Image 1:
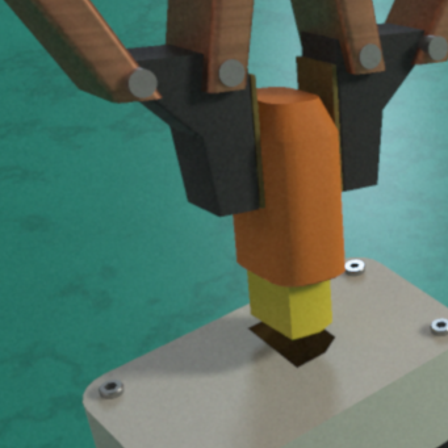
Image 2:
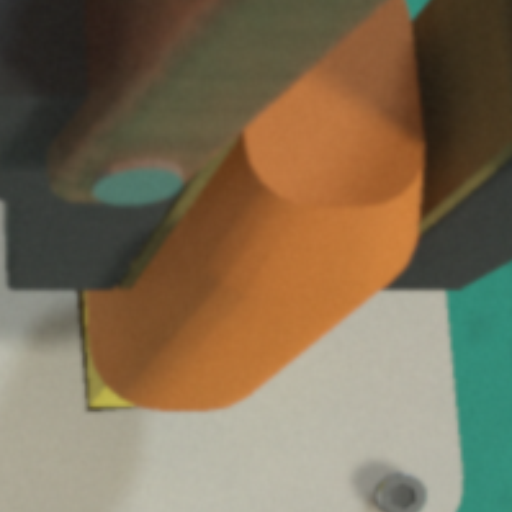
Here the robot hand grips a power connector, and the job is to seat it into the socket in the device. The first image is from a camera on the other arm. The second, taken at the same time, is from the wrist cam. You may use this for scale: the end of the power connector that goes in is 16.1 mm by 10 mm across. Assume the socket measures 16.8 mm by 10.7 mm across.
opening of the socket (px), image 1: (295, 335)
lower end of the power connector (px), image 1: (294, 321)
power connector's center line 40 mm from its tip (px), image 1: (280, 116)
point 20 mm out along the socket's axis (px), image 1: (282, 251)
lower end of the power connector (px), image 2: (139, 321)
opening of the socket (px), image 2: (137, 317)
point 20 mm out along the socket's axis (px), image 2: (156, 288)
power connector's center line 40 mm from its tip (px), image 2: (303, 111)
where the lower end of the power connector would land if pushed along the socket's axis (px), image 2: (136, 326)
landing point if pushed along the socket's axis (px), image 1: (297, 337)

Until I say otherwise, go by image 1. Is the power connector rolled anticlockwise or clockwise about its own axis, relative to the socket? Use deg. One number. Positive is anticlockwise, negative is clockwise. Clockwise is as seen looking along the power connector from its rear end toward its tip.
-4

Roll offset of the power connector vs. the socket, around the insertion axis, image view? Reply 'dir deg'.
cw 4

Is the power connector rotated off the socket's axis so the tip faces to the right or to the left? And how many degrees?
left, 4°

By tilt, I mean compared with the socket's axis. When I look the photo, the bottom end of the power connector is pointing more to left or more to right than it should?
left

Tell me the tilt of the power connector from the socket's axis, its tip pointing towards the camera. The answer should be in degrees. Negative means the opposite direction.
+15

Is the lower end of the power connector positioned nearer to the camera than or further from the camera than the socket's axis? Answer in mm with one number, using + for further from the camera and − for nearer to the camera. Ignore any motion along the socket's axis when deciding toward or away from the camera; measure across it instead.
-0.8

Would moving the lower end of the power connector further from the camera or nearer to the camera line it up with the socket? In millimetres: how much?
further, 0.8 mm

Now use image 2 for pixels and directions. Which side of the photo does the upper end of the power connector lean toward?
The right.

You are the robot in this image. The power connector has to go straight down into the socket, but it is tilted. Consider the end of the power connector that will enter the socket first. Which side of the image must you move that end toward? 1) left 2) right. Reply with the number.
2

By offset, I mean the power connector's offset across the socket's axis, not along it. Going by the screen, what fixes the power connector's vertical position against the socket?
Bring it higher

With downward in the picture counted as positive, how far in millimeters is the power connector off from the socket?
+0.8 mm
